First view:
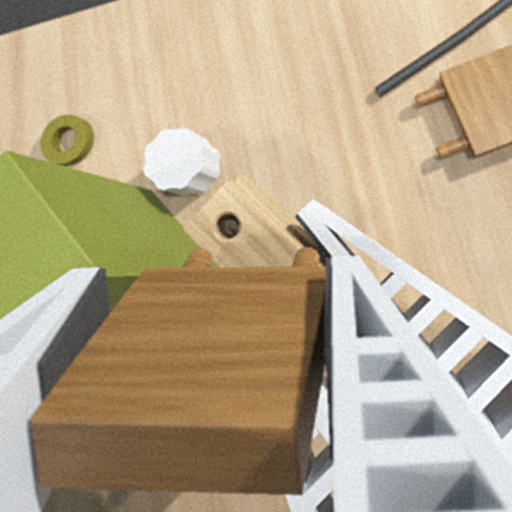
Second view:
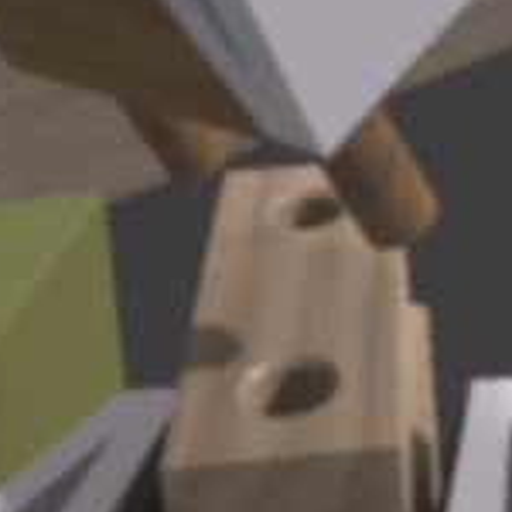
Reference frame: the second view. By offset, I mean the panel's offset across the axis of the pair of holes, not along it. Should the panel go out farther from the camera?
No
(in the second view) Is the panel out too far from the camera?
Yes
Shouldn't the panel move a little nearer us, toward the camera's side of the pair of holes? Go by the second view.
Yes
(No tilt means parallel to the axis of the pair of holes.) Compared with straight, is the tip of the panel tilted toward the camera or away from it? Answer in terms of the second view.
The tip is tilted 9° away from the camera.
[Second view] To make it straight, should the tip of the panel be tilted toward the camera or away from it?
The tip should be tilted 9° toward the camera.
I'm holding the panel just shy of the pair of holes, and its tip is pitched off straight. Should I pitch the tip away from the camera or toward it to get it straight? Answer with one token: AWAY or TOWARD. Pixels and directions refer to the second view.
TOWARD
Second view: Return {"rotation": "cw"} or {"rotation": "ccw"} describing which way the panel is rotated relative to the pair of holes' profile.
{"rotation": "ccw"}
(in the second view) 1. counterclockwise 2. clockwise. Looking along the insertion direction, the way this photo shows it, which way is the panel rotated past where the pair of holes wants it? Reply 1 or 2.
1
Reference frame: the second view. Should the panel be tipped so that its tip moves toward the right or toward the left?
Its tip should move toward the left.
